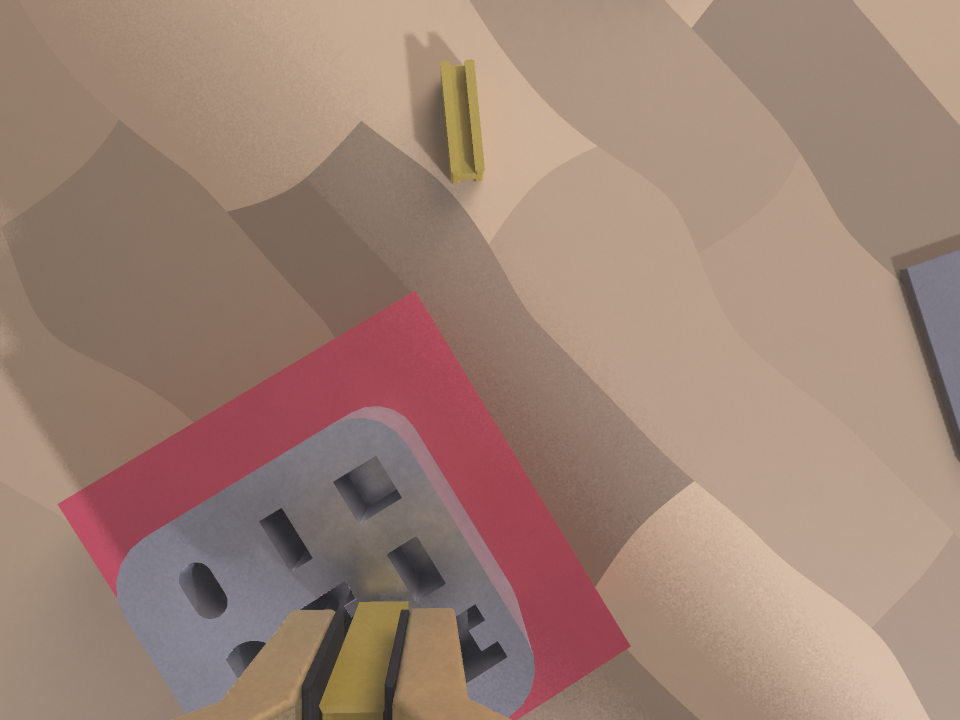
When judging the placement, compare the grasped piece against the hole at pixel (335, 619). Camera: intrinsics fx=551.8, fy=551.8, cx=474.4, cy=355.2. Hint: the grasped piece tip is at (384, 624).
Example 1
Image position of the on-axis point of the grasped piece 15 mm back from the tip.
(372, 668)
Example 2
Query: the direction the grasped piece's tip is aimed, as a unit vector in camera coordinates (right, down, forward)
[-0.03, -0.02, 1.00]
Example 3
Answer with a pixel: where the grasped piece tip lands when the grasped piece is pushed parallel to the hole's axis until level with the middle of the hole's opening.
(385, 619)
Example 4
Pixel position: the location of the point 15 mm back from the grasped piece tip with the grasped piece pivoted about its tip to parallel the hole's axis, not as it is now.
(374, 666)
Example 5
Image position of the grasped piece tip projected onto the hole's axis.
(333, 624)
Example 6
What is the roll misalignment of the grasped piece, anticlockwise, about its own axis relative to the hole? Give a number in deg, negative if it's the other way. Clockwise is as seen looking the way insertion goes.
-31
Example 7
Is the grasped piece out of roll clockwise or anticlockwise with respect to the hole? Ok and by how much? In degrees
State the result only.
clockwise, 31 deg
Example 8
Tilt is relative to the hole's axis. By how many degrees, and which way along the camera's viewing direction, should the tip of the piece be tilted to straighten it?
2° away from the camera
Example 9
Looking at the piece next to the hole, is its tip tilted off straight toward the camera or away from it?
Its tip is tilted off toward the camera.
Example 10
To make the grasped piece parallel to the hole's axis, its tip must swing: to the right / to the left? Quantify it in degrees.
left, 1 deg
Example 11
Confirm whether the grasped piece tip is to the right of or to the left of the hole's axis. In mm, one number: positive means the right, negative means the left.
10
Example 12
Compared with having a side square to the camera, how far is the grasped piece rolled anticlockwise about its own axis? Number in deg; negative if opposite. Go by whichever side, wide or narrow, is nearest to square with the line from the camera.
15
